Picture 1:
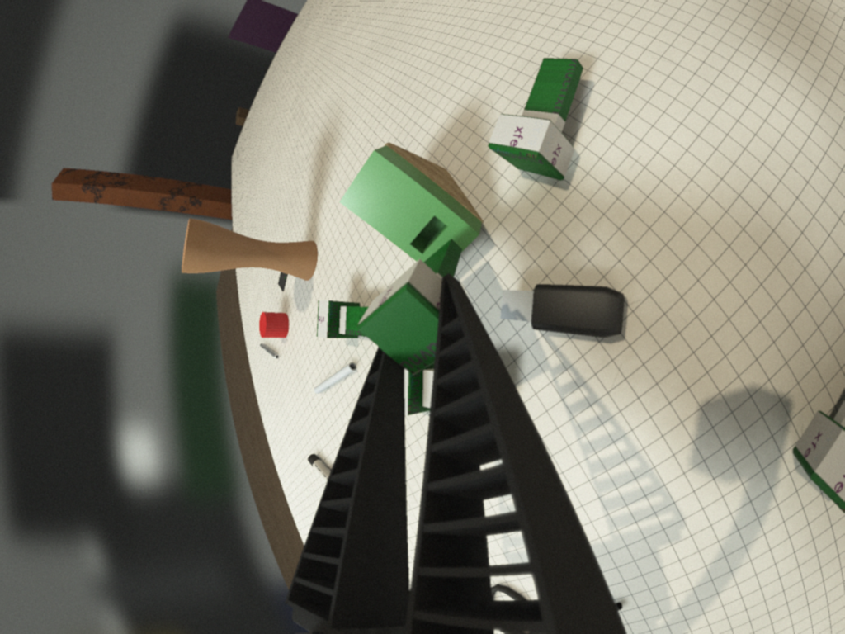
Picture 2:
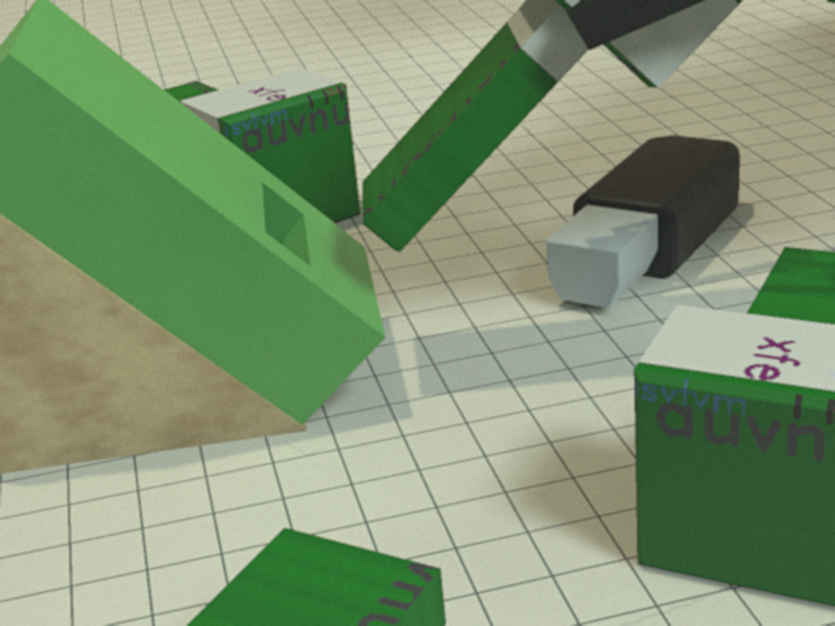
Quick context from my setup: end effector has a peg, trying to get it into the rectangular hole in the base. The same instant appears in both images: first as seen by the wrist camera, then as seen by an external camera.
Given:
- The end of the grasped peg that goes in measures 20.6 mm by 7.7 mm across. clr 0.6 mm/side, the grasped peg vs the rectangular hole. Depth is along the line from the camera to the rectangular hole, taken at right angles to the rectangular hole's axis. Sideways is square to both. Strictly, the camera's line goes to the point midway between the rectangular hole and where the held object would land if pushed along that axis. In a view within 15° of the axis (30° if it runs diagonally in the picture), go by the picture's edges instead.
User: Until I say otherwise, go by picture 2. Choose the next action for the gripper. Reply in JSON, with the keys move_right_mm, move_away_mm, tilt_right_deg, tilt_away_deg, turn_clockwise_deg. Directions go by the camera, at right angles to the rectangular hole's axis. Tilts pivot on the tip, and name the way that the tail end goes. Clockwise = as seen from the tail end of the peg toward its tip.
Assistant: {"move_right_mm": -10.4, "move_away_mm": -4.1, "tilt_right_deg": 0, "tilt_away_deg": 1, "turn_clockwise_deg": -6}
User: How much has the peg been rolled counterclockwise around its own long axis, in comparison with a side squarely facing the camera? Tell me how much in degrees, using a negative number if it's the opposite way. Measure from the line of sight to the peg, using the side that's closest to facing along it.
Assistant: 13.0
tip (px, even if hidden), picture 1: x=442, y=255
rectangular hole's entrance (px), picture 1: x=428, y=235
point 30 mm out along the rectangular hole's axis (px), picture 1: x=414, y=260
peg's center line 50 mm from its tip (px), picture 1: x=418, y=313
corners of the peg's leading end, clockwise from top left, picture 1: x=424, y=262, x=451, y=239, x=460, y=248, x=433, y=270
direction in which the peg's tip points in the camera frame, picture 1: [0.23, -0.59, 0.78]
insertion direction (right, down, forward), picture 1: [0.22, -0.58, 0.78]
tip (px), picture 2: x=378, y=217
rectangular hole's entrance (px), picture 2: x=285, y=222
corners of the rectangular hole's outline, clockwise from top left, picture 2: x=262, y=181, x=303, y=214, x=310, y=266, x=265, y=232
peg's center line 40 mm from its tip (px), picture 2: x=550, y=30
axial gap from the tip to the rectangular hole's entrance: 9.9 mm
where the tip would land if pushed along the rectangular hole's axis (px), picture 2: x=338, y=261
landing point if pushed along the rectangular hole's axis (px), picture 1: x=445, y=247
